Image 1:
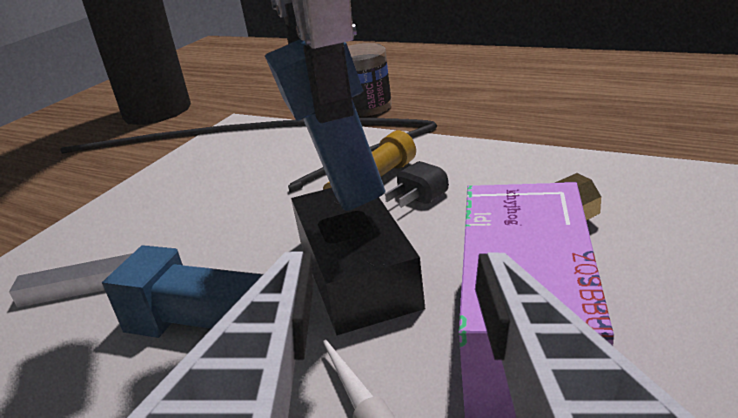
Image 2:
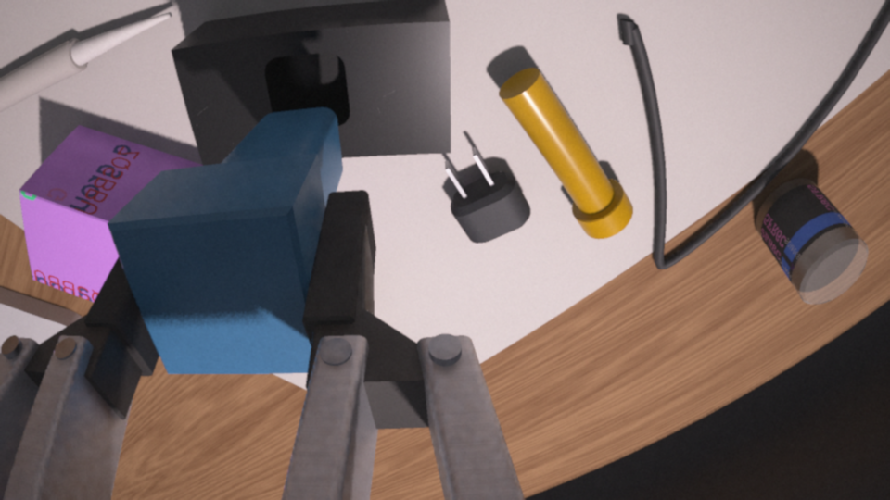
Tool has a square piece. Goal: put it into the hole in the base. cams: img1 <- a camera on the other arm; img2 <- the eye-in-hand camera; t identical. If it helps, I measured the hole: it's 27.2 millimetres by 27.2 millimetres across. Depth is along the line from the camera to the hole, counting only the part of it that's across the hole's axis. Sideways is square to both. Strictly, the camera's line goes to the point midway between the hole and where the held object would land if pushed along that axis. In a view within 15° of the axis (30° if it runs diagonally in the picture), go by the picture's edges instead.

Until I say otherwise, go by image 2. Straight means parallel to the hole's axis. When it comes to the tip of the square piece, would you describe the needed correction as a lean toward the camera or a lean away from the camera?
Toward
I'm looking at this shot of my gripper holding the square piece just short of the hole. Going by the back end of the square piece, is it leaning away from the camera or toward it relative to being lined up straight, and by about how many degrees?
Toward the camera, 10°
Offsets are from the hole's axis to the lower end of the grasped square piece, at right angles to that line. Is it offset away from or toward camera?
Away
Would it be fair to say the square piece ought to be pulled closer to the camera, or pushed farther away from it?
pulled
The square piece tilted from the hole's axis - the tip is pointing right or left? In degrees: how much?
Right, 4°
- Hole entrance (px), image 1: (345, 226)
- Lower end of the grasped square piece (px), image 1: (359, 193)
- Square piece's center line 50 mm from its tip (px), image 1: (327, 110)
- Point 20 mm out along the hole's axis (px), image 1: (339, 194)
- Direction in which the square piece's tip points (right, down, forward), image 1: [0.31, 0.80, 0.52]
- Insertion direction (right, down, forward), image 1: [0.13, 0.85, 0.51]
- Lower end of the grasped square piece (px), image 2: (302, 147)
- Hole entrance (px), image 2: (307, 92)
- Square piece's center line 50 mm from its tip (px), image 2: (261, 219)
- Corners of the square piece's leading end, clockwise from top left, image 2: (259, 114), (335, 106), (344, 179), (271, 186)
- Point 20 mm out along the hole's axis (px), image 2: (295, 119)
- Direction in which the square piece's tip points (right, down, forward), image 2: [-0.06, -0.50, 0.86]
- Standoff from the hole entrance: 18.0 mm
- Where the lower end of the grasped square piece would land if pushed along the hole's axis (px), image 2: (311, 121)
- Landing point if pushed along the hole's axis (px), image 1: (364, 221)
